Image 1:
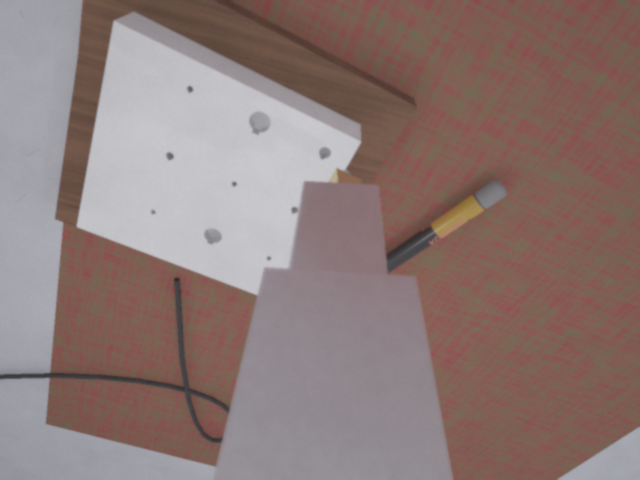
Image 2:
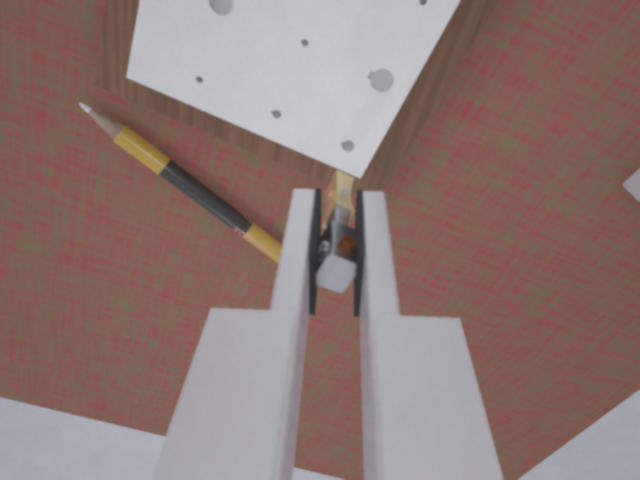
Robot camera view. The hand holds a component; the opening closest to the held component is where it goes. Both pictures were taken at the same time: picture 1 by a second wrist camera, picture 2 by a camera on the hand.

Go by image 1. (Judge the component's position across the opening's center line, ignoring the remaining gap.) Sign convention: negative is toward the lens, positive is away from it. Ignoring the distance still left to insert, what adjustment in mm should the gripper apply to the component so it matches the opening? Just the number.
-3

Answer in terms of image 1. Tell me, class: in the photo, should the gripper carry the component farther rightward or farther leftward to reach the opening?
It should carry it farther leftward.

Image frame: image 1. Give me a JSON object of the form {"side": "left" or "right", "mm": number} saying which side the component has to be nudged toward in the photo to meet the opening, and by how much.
{"side": "left", "mm": 8}

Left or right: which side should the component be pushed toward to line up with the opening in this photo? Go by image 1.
left
